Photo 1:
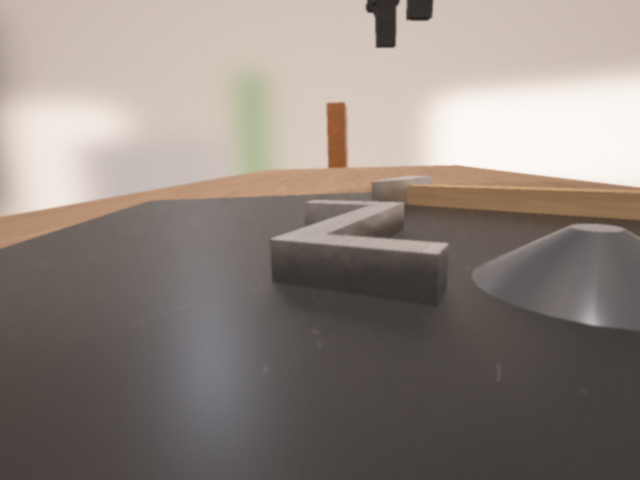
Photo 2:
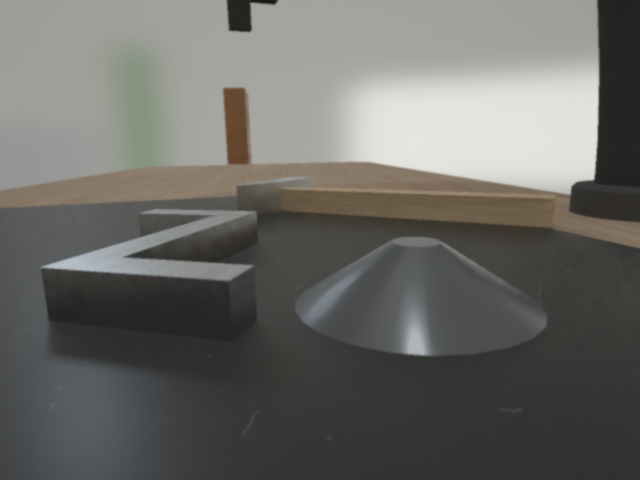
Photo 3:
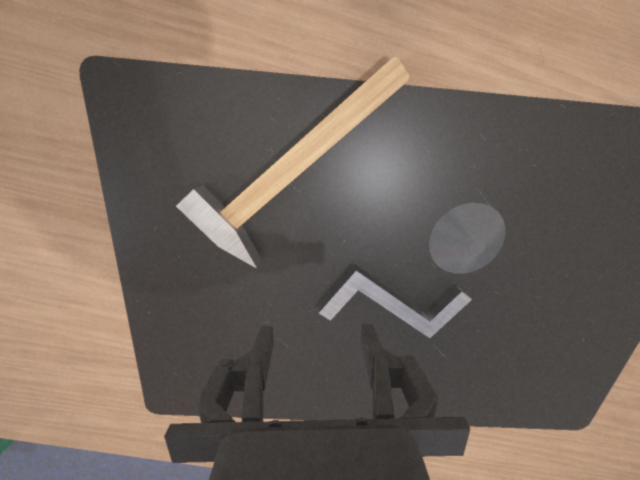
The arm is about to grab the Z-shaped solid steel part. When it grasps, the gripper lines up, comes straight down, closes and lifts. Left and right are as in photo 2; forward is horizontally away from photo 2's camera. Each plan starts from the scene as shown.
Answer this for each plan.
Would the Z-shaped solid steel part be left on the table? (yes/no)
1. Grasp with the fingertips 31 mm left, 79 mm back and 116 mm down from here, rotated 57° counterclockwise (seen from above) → no
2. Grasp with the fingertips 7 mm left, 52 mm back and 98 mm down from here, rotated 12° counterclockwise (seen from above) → yes
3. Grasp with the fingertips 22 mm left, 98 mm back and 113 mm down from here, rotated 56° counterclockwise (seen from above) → no
